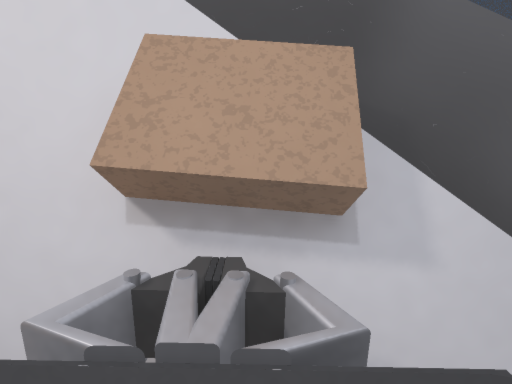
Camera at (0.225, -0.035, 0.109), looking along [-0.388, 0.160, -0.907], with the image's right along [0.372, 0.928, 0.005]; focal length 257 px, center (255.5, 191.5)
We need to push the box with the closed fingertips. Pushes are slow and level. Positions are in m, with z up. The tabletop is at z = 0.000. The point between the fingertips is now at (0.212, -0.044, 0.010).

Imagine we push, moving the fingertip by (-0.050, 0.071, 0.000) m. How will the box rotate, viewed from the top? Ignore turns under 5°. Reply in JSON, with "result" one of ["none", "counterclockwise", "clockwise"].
{"result": "counterclockwise"}

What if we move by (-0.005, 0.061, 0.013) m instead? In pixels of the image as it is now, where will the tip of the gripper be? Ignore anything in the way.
(368, 202)

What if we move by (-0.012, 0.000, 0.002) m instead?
(209, 253)
